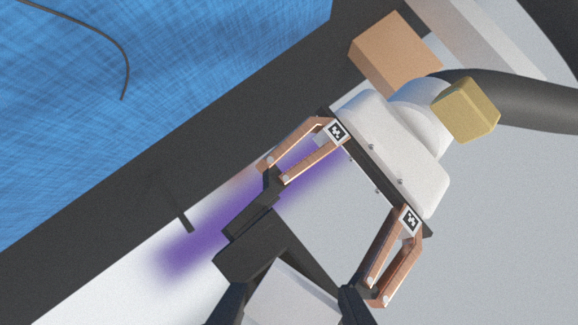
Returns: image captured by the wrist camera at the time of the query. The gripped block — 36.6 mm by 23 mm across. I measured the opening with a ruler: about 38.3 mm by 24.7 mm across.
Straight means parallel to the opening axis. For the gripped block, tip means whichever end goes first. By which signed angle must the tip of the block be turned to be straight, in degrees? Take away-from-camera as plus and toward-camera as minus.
-6°
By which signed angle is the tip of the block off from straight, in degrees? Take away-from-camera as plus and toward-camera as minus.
+6°
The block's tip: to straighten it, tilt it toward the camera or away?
Toward, by 6°.
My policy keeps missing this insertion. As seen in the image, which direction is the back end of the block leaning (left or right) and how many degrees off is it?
Left, 7 degrees
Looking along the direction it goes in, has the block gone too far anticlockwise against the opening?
Yes
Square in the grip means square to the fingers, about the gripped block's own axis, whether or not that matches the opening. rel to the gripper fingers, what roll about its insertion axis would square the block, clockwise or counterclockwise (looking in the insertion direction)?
counterclockwise
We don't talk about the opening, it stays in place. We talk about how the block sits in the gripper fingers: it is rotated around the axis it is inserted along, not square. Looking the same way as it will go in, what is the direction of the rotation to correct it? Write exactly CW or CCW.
CCW
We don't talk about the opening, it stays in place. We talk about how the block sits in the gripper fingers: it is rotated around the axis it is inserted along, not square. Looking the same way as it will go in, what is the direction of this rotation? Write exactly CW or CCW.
CW
